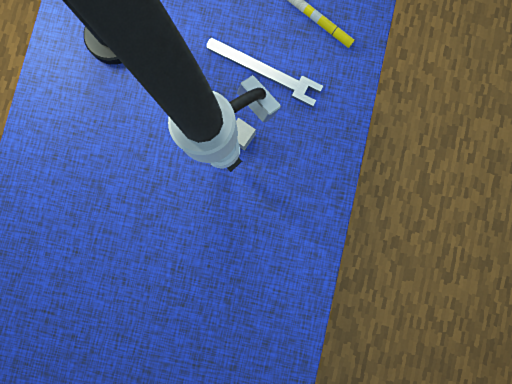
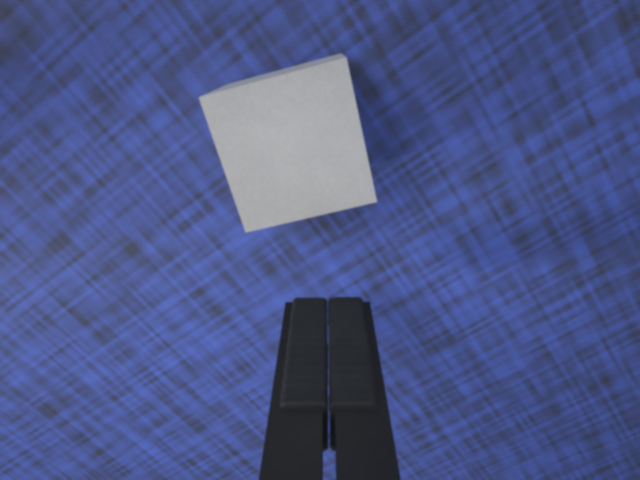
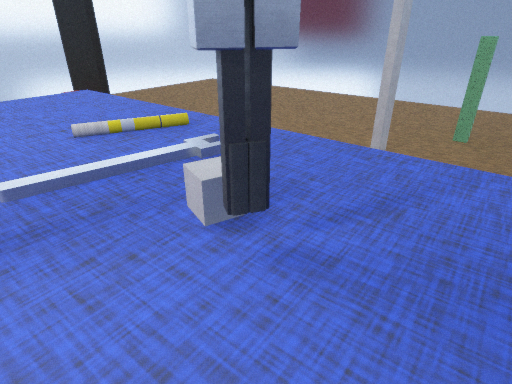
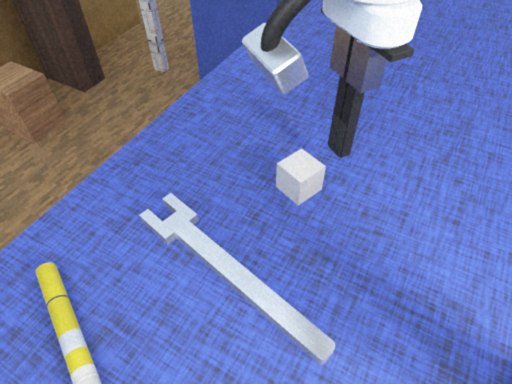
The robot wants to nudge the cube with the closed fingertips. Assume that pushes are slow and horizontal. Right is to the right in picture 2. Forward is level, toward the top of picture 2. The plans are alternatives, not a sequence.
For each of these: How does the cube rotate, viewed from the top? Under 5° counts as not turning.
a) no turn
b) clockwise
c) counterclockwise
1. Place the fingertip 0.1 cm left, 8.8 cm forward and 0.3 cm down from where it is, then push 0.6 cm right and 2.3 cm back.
b
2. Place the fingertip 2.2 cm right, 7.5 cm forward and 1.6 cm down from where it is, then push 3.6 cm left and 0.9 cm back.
c
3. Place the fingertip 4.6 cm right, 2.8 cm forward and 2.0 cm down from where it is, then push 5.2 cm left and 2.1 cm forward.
b
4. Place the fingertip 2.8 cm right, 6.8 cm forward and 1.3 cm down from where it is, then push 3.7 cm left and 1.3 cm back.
c
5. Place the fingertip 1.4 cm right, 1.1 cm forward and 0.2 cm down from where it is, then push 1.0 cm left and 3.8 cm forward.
c
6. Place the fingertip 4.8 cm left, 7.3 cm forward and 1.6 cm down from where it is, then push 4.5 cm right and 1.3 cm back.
b
